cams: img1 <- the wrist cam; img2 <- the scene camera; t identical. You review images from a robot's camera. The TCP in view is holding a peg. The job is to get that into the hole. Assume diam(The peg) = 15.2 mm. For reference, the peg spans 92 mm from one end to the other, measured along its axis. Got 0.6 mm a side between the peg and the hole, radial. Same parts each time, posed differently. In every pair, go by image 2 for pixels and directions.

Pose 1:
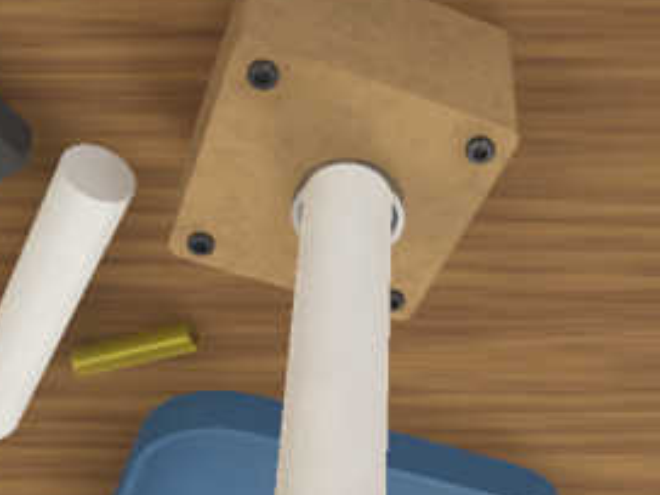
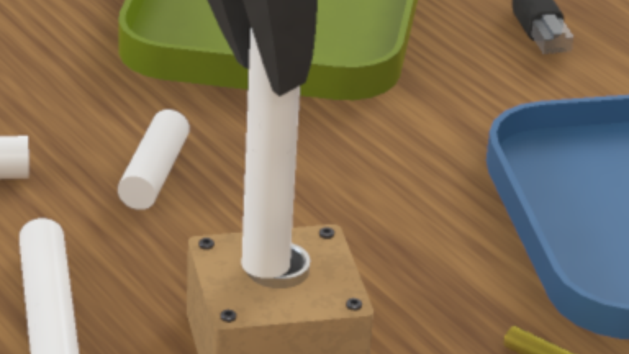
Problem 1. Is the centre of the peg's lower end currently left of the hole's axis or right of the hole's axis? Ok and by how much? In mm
Left, 3.9 mm

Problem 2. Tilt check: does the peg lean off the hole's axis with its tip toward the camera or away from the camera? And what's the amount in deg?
0.0°
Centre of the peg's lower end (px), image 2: (265, 263)
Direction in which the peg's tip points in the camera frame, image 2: [0.01, 0.81, 0.59]

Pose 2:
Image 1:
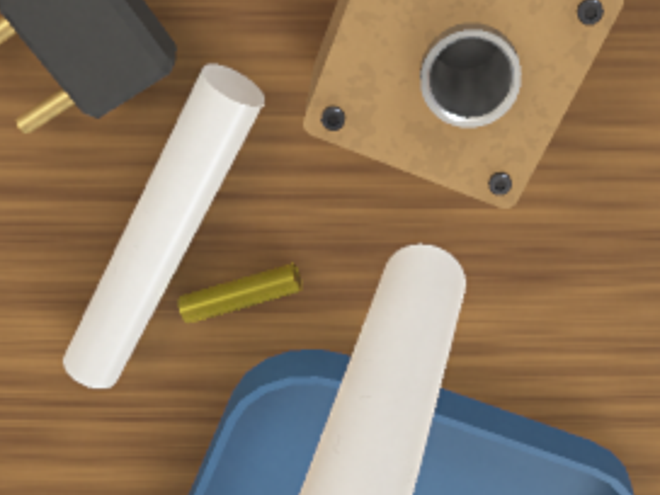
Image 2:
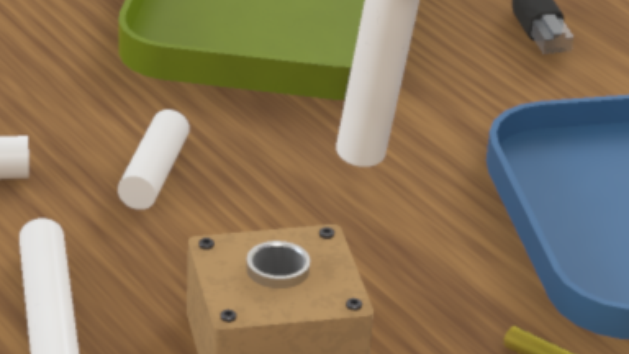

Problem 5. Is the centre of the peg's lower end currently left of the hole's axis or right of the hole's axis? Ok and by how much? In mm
Right, 23.4 mm

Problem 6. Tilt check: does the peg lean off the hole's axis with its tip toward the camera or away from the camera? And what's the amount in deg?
Away, 8.6°
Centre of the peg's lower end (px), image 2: (360, 149)
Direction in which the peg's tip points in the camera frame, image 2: [-0.07, 0.70, 0.71]

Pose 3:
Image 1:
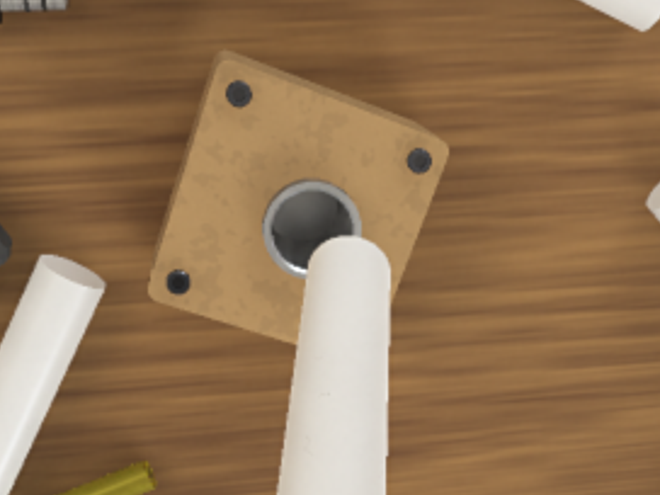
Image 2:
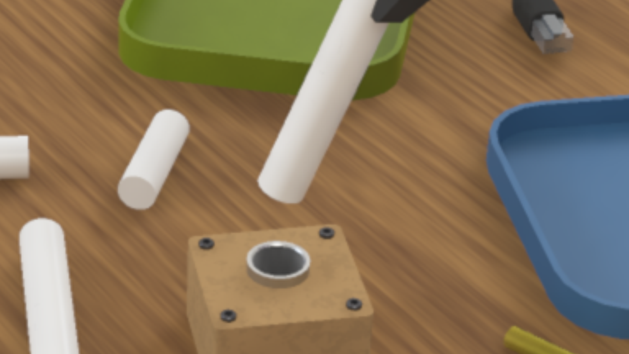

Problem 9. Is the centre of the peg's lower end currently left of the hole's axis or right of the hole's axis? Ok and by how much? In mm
Left, 0.4 mm
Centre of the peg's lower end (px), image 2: (280, 188)
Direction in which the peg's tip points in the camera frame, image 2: [-0.33, 0.76, 0.57]
